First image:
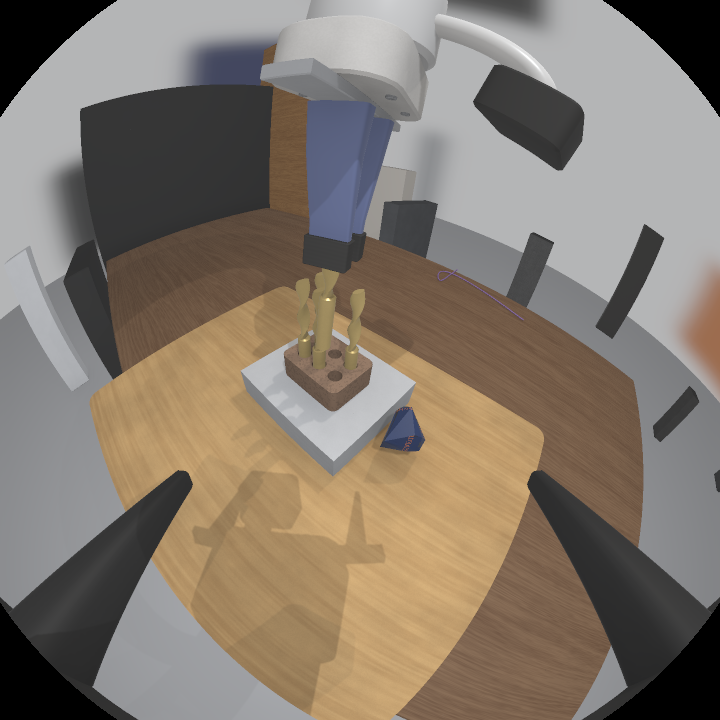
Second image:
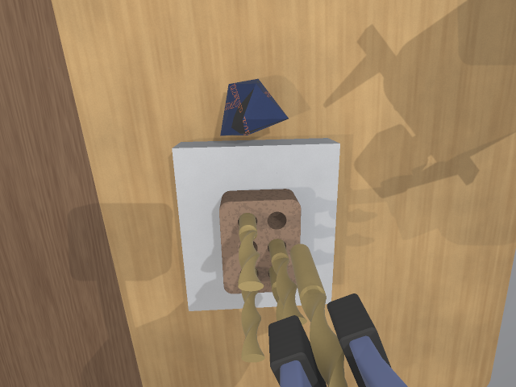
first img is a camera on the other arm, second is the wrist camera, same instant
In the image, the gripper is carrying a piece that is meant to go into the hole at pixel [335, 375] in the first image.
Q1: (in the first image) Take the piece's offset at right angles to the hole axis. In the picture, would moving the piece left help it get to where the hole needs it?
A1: No
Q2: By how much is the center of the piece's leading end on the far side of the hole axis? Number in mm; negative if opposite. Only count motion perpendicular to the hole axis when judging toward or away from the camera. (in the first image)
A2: -2.5
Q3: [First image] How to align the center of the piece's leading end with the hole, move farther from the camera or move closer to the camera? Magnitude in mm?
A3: Farther, 2.5 mm
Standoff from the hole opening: 32.9 mm
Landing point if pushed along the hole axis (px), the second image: (290, 227)
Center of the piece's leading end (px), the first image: (322, 346)
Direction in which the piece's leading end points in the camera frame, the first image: [-0.16, 0.73, 0.66]
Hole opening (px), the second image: (276, 220)
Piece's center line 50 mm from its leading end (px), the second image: (316, 310)
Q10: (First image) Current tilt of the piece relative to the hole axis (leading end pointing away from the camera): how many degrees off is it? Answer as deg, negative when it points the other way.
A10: -1
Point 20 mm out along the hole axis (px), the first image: (335, 357)
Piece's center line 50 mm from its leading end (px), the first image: (329, 284)
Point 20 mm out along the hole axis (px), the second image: (280, 233)
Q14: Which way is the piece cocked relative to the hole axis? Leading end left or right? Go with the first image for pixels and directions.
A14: Left
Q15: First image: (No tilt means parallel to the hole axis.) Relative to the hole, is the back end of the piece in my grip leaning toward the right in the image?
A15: Yes
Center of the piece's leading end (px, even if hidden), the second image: (299, 252)
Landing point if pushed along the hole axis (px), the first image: (322, 377)
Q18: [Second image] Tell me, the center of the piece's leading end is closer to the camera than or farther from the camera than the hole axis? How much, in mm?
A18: Farther, 7.7 mm
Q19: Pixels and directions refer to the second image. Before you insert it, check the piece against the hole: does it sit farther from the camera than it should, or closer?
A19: Farther
